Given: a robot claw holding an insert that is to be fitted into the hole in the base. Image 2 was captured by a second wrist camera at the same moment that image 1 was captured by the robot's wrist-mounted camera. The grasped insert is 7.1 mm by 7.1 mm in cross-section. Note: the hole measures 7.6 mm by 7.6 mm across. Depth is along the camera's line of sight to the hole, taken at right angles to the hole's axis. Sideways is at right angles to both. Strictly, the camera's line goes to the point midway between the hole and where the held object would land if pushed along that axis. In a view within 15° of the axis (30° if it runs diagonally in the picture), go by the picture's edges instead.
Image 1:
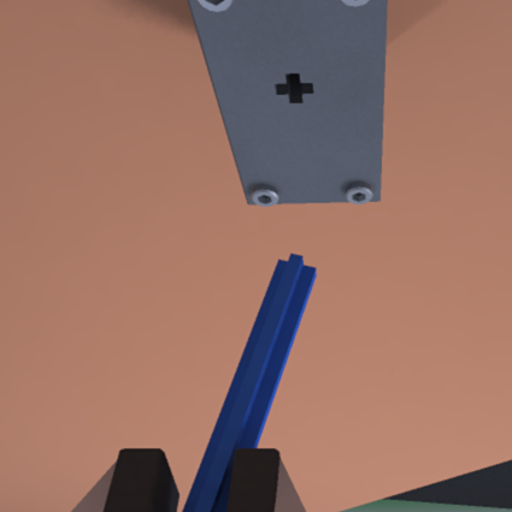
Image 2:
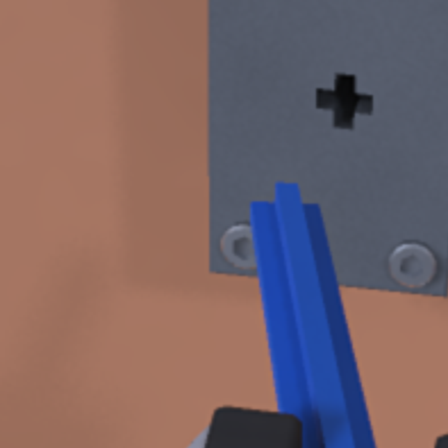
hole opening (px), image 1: (294, 88)
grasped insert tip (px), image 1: (297, 267)
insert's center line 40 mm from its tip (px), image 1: (225, 465)
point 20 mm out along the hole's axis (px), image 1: (292, 173)
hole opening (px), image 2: (344, 101)
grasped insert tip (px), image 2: (284, 211)
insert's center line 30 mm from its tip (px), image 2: (317, 383)
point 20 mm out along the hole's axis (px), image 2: (325, 144)
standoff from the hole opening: 41 mm
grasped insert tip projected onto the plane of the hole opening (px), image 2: (332, 109)
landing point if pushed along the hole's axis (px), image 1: (301, 83)
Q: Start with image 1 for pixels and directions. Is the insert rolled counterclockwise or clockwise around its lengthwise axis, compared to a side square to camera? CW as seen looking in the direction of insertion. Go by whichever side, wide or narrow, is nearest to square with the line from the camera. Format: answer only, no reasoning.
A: counterclockwise
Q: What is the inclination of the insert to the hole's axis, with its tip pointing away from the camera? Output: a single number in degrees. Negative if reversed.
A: 7.8
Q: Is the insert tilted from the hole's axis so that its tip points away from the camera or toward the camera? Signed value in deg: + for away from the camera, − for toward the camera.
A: 7.8
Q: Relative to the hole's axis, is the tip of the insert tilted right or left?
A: right
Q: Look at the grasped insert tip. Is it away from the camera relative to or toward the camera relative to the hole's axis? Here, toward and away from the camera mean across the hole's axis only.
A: toward
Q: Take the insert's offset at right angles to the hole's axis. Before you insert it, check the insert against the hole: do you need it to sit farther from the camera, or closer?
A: Farther
